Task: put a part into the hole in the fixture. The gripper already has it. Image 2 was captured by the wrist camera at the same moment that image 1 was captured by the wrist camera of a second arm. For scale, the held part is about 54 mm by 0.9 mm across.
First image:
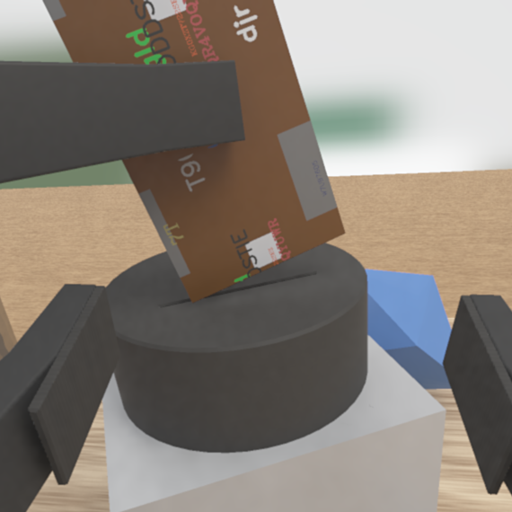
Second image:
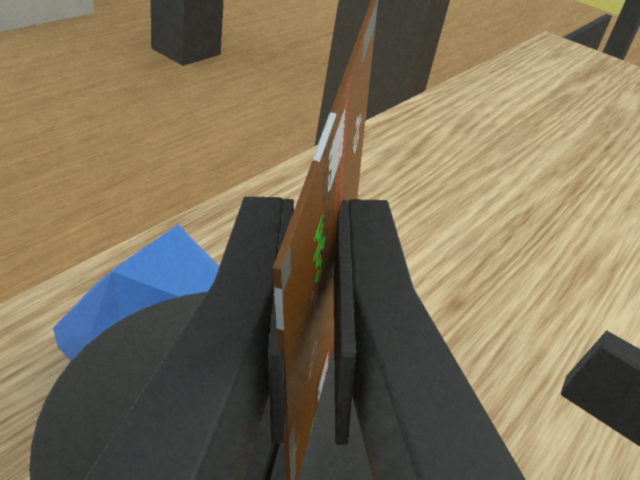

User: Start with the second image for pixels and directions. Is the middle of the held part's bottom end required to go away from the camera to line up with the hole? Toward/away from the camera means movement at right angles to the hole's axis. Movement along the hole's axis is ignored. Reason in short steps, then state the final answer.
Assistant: The second image: leading end at [320, 387], hole at [280, 431]
The first image: leading end at [270, 267], hole at [241, 288]
Let g be the gap along the axis, d the offset away from the second image's camera, and s the offset to the right in the second image
s ≈ 7.1 mm
In the second image it looks 11.3 mm out along the axis: 0.57 g + 0.82 d - 0.03 s = 11.3
In the first image it looks 5.6 mm out along the axis: 0.91 g + 0.1 d - 0.4 s = 5.6
Solving: g = 8.4 mm, d = 8.2 mm
So: No
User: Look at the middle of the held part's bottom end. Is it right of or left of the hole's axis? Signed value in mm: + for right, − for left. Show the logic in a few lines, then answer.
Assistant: Leading end at [320, 387], hole at [280, 431]
Gap along the axis ≈ 8.3 mm
Pushed straight in, it lands at [315, 409]
Its miss has a component of 29.5 px right
Scale that way ≈ 4.15 px/mm
Offset = 29.5 / 4.15 = 7.1 mm
So: +7.1
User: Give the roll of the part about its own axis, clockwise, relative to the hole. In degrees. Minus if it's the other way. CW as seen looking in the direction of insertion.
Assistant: +2
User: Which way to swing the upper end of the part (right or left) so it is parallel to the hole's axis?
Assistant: Right
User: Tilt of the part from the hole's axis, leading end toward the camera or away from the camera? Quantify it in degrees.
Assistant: 14° away
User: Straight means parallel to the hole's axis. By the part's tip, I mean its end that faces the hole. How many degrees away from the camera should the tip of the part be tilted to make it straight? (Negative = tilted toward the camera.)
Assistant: -14°
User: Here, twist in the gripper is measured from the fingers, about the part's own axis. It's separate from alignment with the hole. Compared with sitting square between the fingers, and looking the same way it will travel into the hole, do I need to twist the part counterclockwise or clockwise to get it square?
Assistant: counterclockwise
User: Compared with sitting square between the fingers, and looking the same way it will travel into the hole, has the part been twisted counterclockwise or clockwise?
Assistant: clockwise
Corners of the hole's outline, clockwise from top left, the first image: [163, 304], [313, 272], [314, 273], [163, 306]
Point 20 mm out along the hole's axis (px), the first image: [234, 231]
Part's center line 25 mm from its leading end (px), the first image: [241, 194]
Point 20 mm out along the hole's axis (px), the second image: [290, 377]
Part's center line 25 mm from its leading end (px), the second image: [323, 335]
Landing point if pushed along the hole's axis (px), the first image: [272, 291]
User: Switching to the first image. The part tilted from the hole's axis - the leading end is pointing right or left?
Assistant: Right
